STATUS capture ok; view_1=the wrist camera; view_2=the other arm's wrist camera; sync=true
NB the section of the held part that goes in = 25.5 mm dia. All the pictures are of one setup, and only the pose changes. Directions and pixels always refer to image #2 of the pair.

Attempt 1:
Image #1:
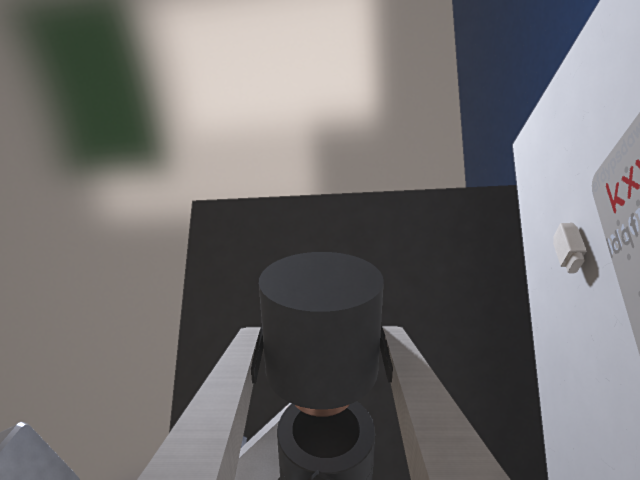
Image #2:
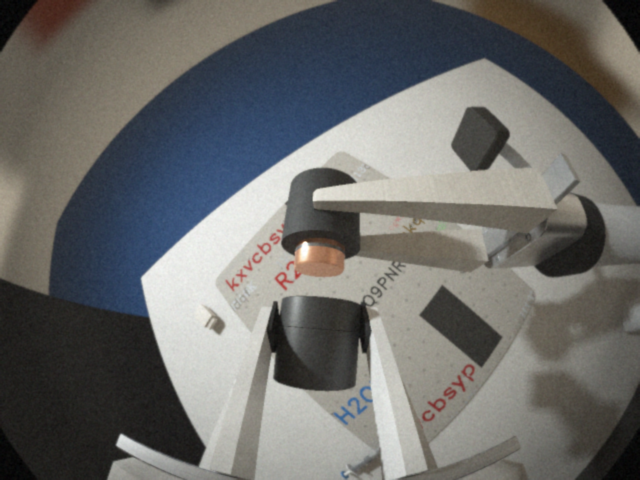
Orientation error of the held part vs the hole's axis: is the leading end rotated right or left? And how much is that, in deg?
right, 1°

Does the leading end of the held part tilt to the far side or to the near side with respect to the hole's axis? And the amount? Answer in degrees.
0°

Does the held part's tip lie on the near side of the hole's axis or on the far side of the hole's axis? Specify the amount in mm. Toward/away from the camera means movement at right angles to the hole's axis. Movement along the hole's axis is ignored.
near side, 1 mm

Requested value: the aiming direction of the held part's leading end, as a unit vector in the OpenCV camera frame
[-0.07, 0.91, -0.42]

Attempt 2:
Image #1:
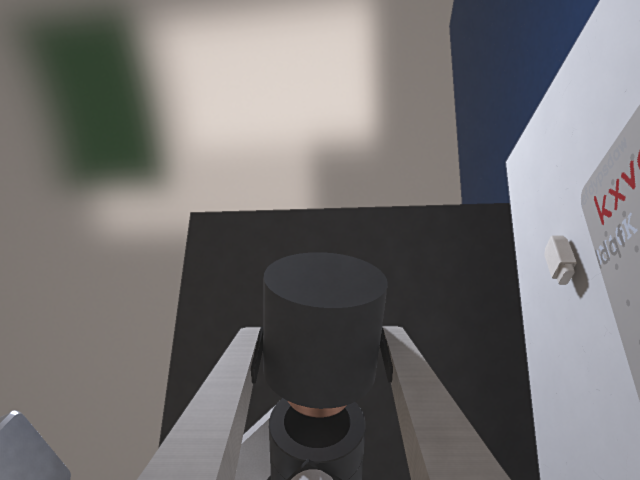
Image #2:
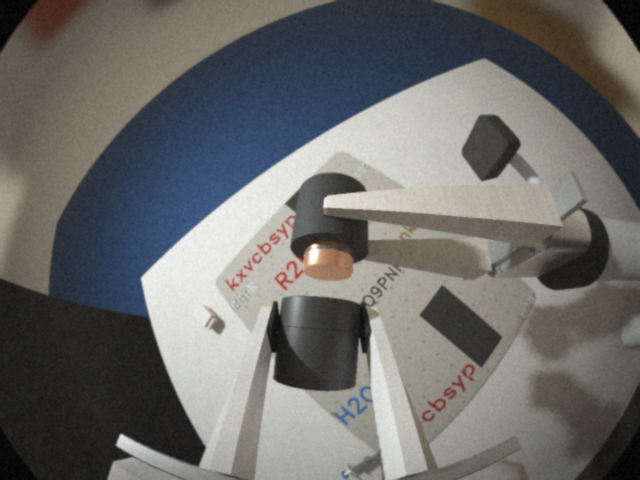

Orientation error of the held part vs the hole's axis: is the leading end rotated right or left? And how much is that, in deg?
0°

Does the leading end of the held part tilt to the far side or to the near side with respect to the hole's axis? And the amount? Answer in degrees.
near side, 2°

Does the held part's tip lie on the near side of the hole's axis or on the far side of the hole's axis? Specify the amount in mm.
0 mm

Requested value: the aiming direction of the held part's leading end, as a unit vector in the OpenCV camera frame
[-0.08, 0.89, -0.45]

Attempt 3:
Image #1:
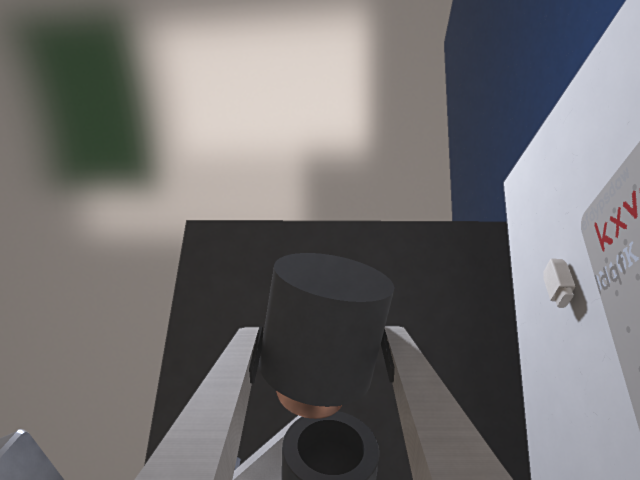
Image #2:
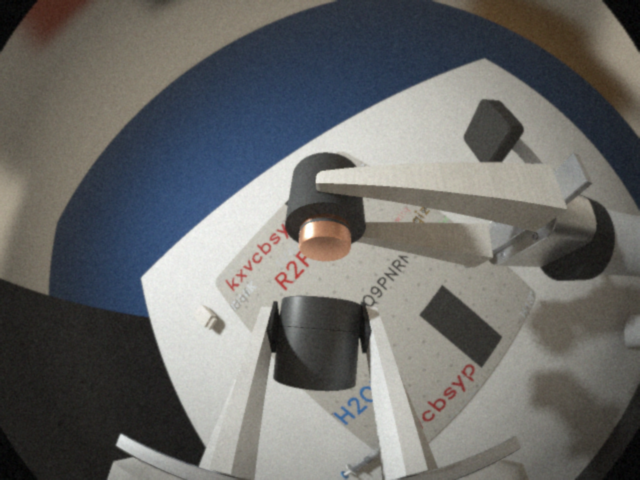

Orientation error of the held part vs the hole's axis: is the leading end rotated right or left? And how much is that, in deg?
right, 3°

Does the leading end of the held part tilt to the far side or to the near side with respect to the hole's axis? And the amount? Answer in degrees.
near side, 8°

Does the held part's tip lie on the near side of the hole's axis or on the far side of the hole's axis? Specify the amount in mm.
near side, 9 mm

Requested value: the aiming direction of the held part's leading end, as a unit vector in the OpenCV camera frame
[-0.03, 0.85, -0.53]

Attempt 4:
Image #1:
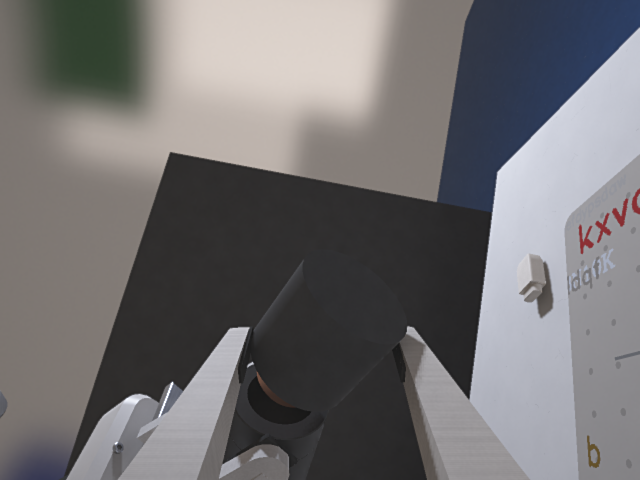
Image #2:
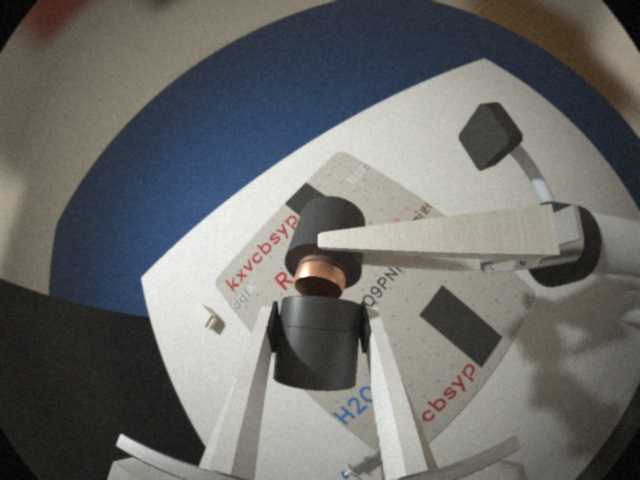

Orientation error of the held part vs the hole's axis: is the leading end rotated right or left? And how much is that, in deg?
left, 6°

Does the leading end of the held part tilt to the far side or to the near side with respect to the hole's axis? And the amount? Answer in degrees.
near side, 18°

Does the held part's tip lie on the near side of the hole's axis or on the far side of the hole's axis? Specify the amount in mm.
0 mm

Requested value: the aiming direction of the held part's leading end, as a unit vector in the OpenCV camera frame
[-0.18, 0.72, -0.67]

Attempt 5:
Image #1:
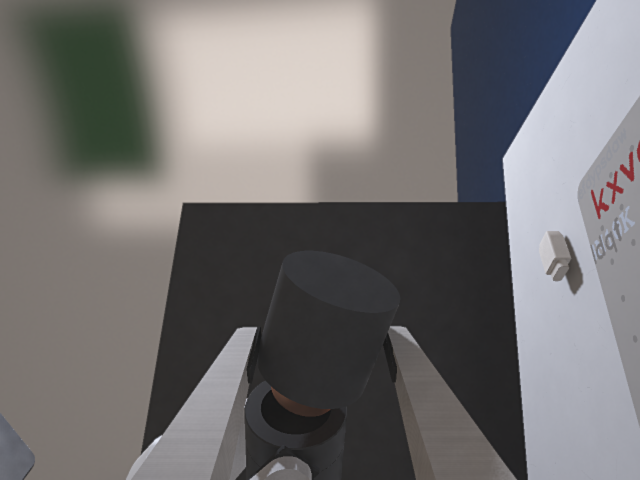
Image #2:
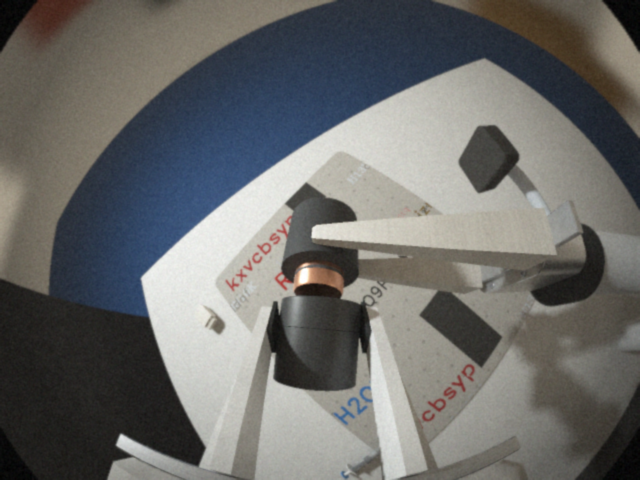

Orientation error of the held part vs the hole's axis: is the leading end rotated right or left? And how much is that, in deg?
0°

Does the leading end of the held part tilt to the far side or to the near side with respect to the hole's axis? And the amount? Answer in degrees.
near side, 14°

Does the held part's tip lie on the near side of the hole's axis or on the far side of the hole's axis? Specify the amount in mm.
far side, 2 mm

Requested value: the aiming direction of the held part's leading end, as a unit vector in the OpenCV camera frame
[-0.07, 0.78, -0.62]
